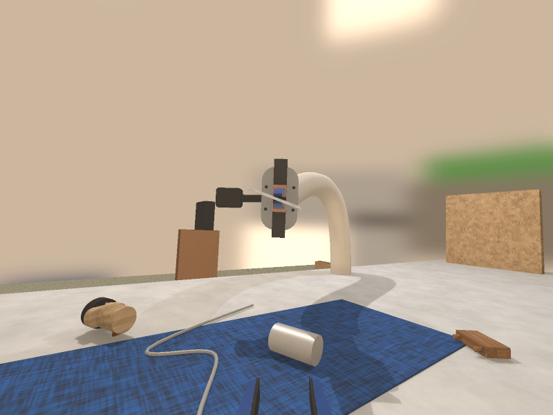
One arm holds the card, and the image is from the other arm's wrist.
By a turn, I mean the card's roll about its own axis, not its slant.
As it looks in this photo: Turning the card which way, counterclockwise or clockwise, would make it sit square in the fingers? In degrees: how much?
counterclockwise, 19°
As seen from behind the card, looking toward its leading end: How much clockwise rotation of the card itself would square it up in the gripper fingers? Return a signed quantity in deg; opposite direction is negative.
19
